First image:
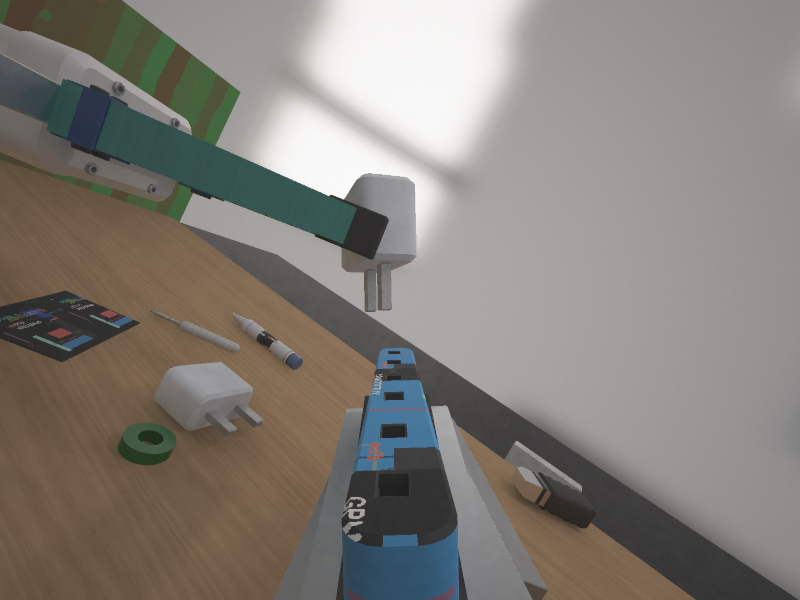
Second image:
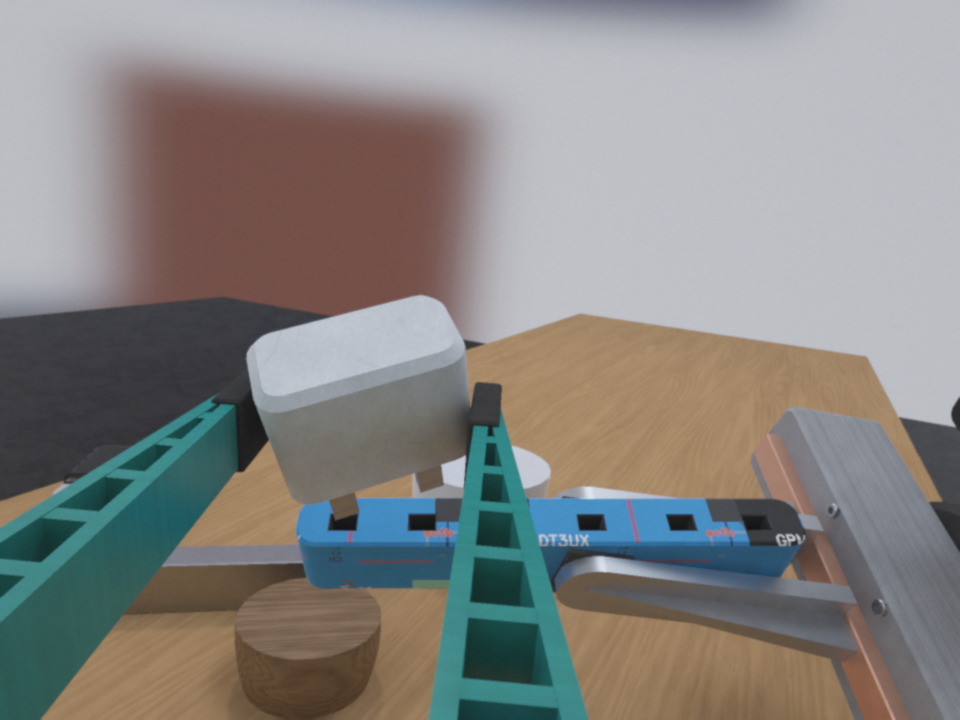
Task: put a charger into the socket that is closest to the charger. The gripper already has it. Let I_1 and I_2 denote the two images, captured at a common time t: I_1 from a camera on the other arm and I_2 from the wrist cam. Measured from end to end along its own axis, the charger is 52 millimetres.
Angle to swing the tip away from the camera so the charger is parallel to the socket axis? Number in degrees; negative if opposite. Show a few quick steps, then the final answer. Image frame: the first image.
Tip at (377, 311)
50 mm back along its center line: (375, 195)
If it were straight, that would be at (374, 192)
The difference has a component of 2.5 px further from the camera
At about 0.55 px/mm, that's 2.5 / 0.55 = 4.5 mm
Its rear end leans asin(4.5 / 50) = 5° that way, so its tip points nearer to the camera
Answer: 5
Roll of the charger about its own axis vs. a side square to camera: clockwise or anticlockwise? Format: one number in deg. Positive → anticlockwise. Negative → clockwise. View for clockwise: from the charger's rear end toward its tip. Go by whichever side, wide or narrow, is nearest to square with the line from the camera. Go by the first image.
16
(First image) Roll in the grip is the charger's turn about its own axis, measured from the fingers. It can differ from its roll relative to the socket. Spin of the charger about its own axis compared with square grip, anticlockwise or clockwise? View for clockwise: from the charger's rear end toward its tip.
anticlockwise
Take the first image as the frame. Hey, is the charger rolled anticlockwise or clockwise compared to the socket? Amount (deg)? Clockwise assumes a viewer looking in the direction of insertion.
anticlockwise, 18°
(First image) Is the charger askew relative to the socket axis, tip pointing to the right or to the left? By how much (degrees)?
0°
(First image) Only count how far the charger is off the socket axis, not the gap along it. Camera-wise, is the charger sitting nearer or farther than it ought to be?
nearer
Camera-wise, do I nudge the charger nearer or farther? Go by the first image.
farther
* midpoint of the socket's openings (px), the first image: (394, 356)
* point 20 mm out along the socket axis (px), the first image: (392, 311)
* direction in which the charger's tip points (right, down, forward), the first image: [0.02, 1.00, -0.05]
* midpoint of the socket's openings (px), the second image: (382, 522)
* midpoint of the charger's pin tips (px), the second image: (389, 497)
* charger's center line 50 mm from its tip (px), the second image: (355, 350)
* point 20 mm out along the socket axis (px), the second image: (378, 477)
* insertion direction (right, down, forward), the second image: [-0.04, 0.74, 0.67]
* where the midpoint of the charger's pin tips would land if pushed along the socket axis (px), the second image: (392, 543)
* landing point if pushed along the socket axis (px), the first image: (378, 358)
